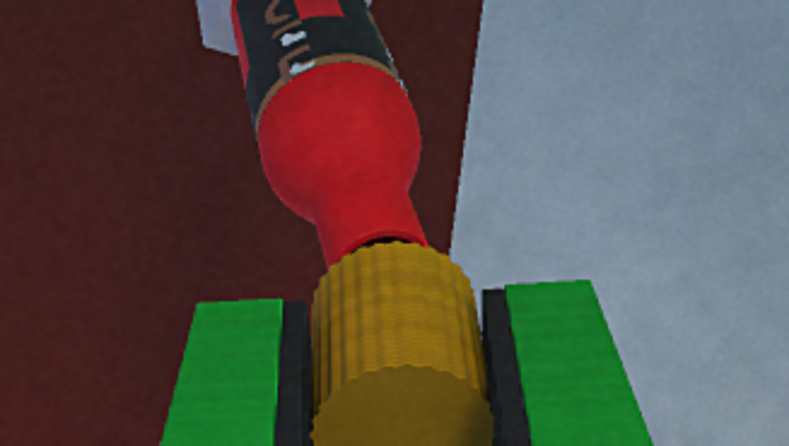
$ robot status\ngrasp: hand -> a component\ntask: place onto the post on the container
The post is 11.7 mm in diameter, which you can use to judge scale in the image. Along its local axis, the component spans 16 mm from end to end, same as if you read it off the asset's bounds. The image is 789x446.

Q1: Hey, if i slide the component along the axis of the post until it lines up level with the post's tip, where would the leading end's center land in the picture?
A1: (382, 272)

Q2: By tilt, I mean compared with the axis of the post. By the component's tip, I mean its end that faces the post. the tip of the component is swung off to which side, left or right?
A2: right

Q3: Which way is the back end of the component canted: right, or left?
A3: It's canted left.

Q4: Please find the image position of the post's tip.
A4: (382, 271)

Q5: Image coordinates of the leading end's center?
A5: (393, 306)

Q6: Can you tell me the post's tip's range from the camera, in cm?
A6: 13.5 cm

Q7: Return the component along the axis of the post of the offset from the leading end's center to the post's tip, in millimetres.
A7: 5

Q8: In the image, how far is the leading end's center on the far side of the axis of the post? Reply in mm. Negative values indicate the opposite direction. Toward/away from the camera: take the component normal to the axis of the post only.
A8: 0

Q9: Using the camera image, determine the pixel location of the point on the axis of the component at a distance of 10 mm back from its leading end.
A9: (399, 380)
